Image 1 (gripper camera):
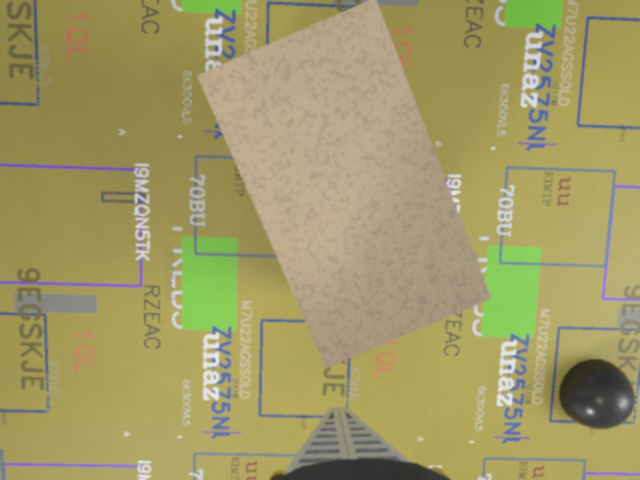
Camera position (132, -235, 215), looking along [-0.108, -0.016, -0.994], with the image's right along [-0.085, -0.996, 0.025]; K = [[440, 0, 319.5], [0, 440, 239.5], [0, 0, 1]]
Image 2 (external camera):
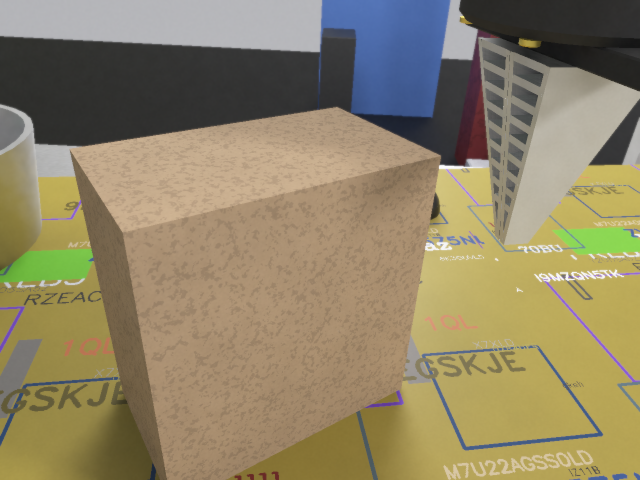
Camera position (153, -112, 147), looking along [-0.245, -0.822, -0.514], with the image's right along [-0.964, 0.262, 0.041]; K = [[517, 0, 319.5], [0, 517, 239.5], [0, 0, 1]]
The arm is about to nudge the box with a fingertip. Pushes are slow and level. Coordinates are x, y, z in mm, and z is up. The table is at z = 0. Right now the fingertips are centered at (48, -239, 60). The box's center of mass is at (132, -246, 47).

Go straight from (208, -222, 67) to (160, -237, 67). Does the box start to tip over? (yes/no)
no
